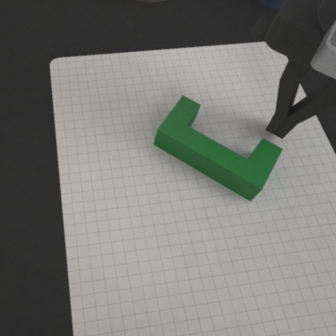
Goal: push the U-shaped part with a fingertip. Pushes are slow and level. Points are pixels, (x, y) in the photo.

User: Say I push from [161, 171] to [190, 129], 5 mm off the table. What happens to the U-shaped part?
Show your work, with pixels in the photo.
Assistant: In the photo, it goes mostly up.
The center of mass is at [212, 150]. Projected to the push's height, it's at [210, 155].
The push's line passes left of the center of mass.
Pushing up, left of the center of mass, turns it clockwise.
Answer: It slides, and turns clockwise by about 35° (seen from above).
